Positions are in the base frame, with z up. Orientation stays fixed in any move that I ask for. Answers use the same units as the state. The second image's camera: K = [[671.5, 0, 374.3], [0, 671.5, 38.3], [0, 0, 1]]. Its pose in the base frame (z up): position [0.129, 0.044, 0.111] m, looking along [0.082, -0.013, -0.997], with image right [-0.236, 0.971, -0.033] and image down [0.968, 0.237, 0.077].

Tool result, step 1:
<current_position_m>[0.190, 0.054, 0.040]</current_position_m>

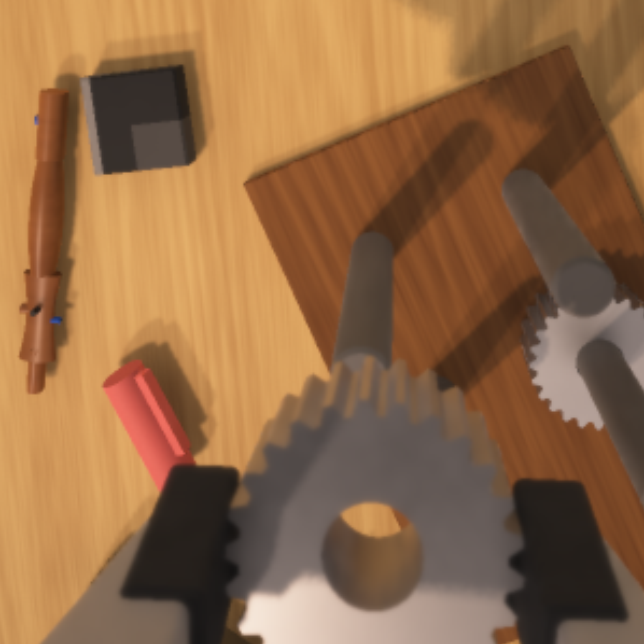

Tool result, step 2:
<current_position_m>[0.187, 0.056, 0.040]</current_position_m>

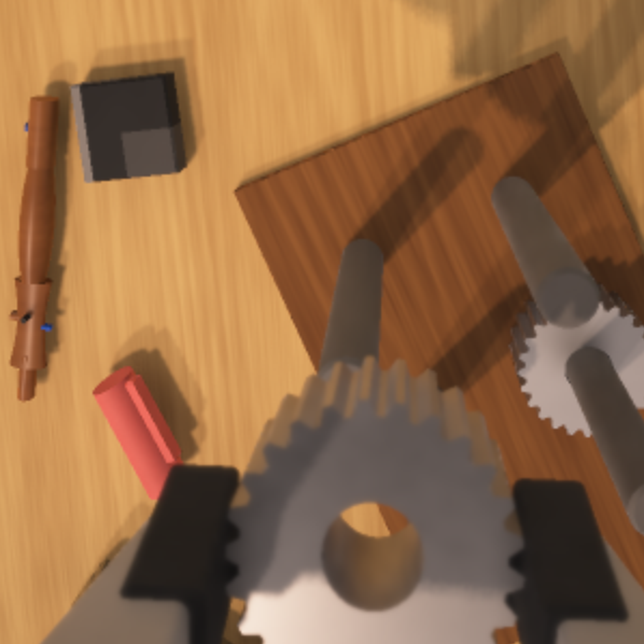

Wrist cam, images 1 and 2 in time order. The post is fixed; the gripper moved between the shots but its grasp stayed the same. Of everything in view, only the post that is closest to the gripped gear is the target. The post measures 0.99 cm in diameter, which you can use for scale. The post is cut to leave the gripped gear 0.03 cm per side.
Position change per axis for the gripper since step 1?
[-0.003, 0.002, 0.000]
